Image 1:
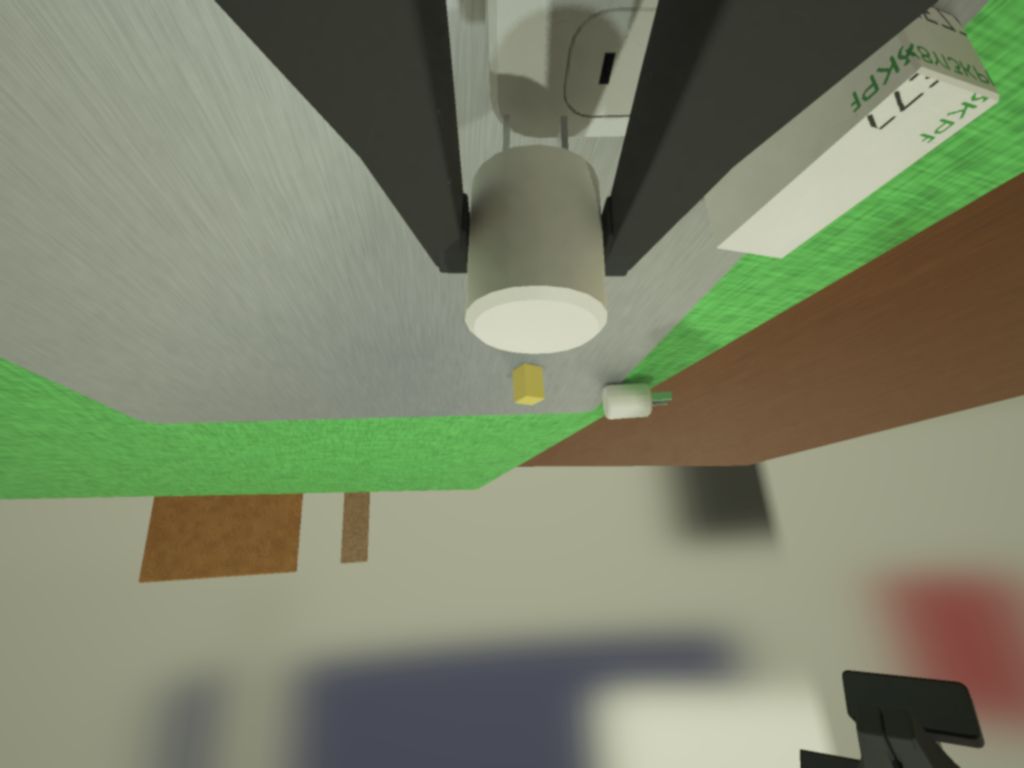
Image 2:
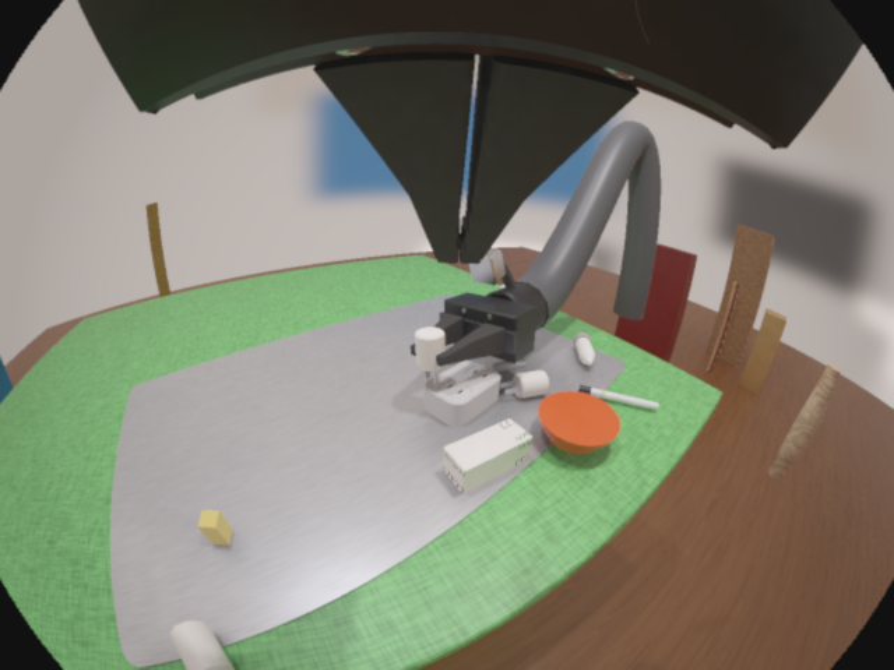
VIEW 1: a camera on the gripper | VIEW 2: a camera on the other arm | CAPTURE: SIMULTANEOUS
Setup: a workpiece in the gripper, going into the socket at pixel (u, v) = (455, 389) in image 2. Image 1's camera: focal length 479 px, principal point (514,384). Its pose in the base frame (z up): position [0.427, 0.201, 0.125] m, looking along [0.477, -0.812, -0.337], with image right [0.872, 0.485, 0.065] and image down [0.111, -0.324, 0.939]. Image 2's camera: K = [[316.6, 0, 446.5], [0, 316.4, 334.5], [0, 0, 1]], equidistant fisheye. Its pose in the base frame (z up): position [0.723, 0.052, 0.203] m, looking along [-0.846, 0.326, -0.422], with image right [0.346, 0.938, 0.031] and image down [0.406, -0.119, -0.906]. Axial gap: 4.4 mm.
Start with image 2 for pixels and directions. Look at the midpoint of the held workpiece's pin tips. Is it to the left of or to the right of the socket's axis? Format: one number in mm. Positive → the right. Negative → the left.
-22.7

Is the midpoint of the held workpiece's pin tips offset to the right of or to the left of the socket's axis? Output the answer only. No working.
Left

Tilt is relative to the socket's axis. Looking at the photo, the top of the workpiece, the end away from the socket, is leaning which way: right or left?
left

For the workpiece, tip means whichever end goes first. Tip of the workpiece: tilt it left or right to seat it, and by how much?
Left by 3°

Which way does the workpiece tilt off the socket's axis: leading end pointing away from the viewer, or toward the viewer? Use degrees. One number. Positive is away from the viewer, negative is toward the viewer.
-2

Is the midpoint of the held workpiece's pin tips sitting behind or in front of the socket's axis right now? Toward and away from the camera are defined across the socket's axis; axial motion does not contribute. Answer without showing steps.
Behind

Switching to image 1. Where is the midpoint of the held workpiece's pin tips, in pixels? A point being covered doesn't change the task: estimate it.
(534,125)

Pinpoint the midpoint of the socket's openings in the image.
(636,68)

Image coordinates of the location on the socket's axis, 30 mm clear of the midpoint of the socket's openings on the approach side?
(659,179)

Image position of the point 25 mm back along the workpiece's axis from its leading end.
(535,216)

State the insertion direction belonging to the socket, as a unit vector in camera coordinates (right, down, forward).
[-0.06, -0.94, 0.34]

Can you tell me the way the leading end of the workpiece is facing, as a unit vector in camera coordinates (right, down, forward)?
[0.01, -0.94, 0.33]

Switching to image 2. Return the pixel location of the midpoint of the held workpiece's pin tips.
(432,380)

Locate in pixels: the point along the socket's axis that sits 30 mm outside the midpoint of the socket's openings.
(456,362)

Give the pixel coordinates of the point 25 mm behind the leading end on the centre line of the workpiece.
(430,358)

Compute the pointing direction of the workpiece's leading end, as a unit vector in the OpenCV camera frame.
[0.03, 0.92, 0.38]

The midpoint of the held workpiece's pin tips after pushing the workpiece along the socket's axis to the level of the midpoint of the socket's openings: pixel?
(432,384)

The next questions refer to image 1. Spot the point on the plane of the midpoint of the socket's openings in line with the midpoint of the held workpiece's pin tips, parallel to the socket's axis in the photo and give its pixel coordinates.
(533,111)
